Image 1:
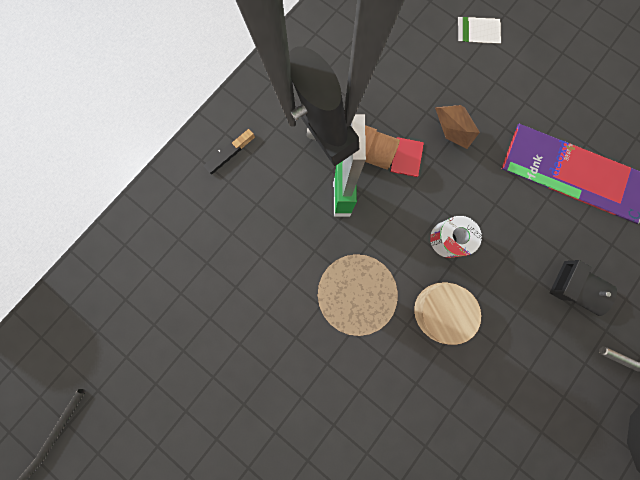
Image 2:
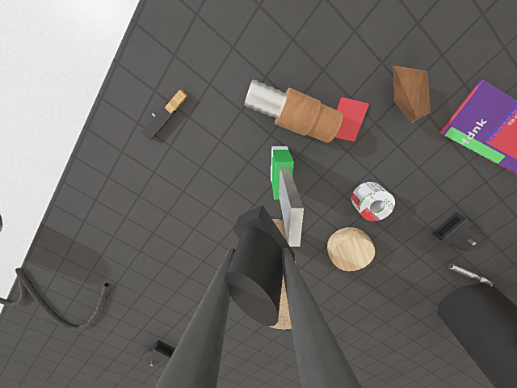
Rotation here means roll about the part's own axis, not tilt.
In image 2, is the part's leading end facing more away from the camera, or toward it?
Away
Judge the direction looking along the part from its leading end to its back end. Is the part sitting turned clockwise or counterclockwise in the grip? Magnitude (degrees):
Clockwise, 32°
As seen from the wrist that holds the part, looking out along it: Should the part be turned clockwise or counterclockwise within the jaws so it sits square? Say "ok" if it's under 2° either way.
Clockwise
